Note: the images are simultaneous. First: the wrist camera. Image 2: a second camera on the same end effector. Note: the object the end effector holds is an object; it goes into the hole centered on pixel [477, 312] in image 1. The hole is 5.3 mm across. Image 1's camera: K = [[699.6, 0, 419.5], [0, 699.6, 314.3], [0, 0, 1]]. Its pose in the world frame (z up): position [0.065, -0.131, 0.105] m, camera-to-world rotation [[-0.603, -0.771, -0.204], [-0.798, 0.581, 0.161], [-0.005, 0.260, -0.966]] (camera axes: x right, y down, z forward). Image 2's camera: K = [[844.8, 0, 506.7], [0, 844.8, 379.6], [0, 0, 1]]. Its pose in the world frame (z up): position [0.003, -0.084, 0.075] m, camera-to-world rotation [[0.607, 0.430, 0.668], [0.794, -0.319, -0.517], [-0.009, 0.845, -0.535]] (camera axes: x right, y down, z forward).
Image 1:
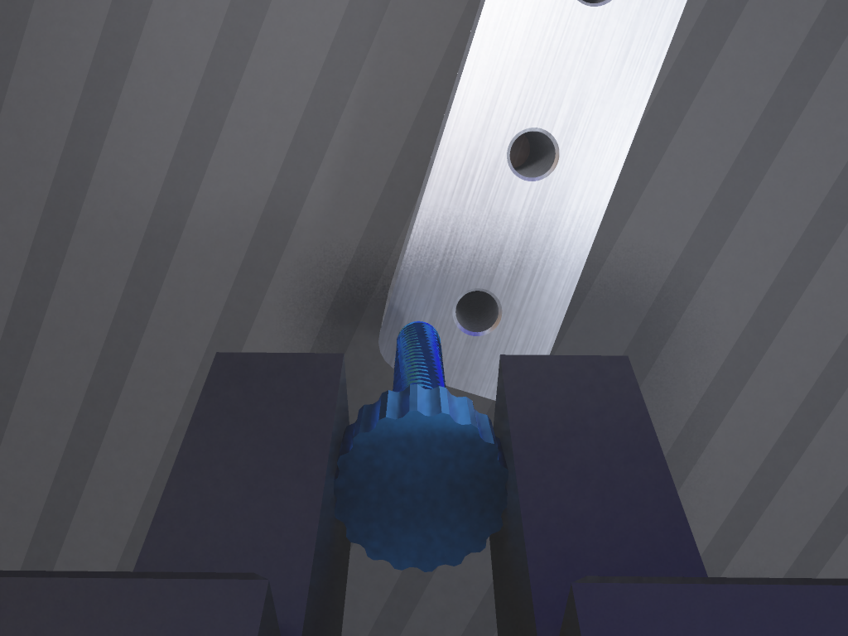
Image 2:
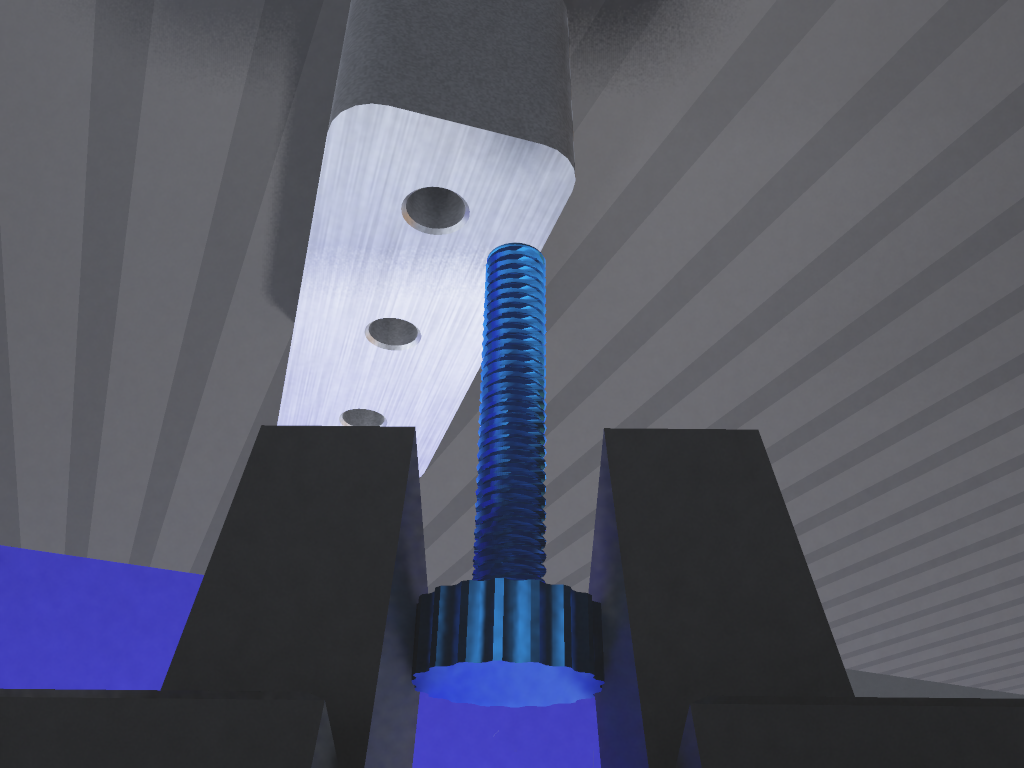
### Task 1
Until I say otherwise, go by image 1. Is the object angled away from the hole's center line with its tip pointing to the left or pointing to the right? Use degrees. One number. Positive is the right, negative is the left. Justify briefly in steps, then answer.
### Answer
Tip at (418, 340)
30 mm back along its center line: (420, 466)
If it were straight, that would be at (415, 464)
The difference has a component of 4.8 px to the right
At about 13.88 px/mm, that's 4.8 / 13.88 = 0.3 mm
Its rear end leans asin(0.3 / 30) = 1° that way, so its tip points to the left
Answer: -1

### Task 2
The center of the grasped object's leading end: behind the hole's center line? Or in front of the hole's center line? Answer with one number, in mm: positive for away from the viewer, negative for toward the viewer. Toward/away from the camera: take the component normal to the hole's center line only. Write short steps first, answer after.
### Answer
Image 1: tip at (418, 340), hole at (477, 312)
Image 2: tip at (515, 260), hole at (435, 211)
Let g be the gap along the axis, d the offset away from image 1's camera, and s the offset to the right in image 1
s ≈ -7.3 mm
In image 1 it looks 1.3 mm out along the axis: 0.27 g + 0.95 d + 0.15 s = 1.3
In image 2 it looks 3.4 mm out along the axis: 0.73 g - 0.66 d + 0.18 s = 3.4
Solving: g = 7.0 mm, d = 0.5 mm
Answer: 0.5

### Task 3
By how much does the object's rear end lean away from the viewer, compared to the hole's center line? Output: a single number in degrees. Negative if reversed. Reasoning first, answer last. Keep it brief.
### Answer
Tip at (418, 340)
30 mm back along its center line: (420, 466)
If it were straight, that would be at (415, 464)
The difference has a component of 2.6 px away from the viewer
At about 12.68 px/mm, that's 2.6 / 12.68 = 0.2 mm
Its rear end leans asin(0.2 / 30) = 0° that way
Answer: 0

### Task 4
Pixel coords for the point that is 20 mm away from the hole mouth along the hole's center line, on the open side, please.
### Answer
(492, 366)

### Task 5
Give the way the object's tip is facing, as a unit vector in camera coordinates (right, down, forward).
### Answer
[-0.01, -0.26, 0.96]

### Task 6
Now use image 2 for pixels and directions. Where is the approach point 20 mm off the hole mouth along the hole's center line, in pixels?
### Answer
(421, 406)

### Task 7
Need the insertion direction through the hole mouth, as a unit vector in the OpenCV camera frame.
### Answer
[0.01, -0.84, 0.54]

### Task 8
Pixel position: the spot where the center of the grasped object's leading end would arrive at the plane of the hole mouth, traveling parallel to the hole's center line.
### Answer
(516, 199)

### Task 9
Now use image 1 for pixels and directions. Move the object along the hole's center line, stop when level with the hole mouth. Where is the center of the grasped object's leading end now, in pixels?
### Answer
(419, 324)
